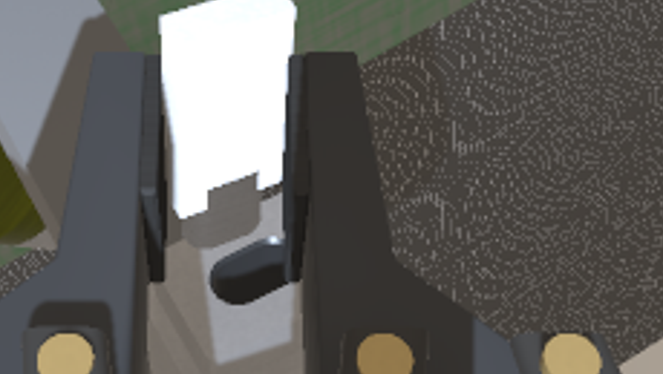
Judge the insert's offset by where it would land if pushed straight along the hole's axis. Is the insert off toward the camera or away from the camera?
away from the camera
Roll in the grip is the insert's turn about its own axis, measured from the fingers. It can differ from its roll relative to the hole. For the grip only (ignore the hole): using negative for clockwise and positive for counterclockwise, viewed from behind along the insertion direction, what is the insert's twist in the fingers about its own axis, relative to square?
28°
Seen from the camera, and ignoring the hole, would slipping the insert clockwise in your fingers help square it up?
Yes
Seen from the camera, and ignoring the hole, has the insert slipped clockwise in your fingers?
No
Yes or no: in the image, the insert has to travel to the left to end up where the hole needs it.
No
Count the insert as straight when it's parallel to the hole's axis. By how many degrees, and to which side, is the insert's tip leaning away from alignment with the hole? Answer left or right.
3 degrees, left
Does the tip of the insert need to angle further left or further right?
Further right
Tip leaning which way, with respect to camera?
Toward the camera.
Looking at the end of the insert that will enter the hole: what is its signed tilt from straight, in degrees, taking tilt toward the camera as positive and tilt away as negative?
9°
